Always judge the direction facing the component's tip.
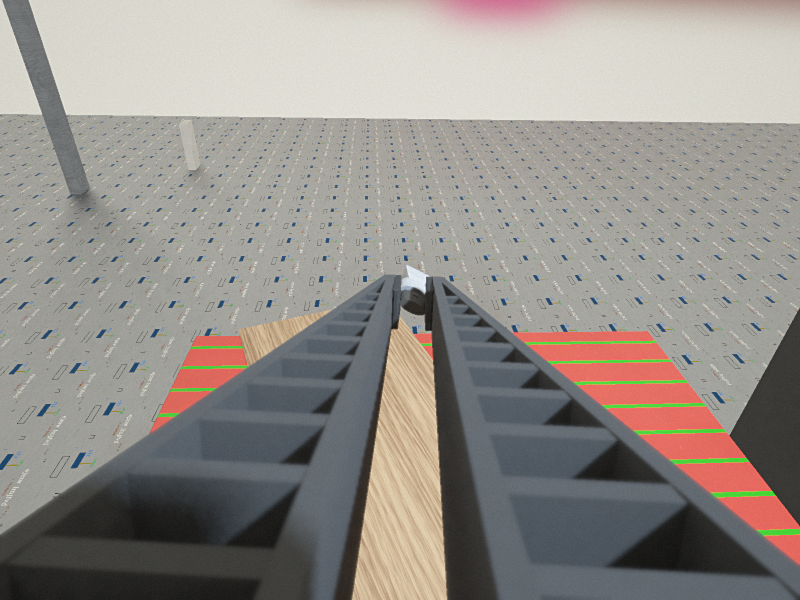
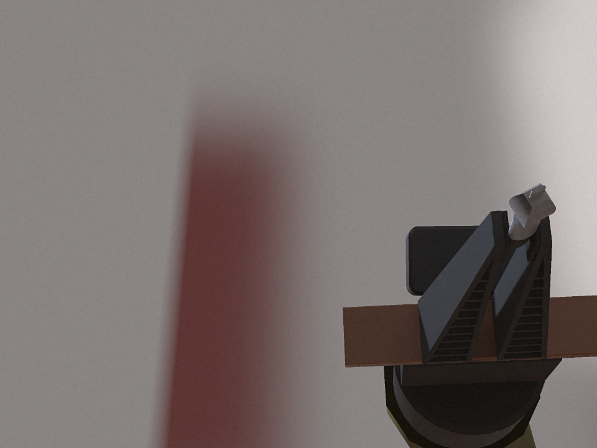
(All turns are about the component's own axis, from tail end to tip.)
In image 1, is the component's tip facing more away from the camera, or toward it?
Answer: Away

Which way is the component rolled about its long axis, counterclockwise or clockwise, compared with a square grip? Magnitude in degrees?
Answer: Counterclockwise, 25°

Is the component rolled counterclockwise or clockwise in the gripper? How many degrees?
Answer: Counterclockwise, 25°
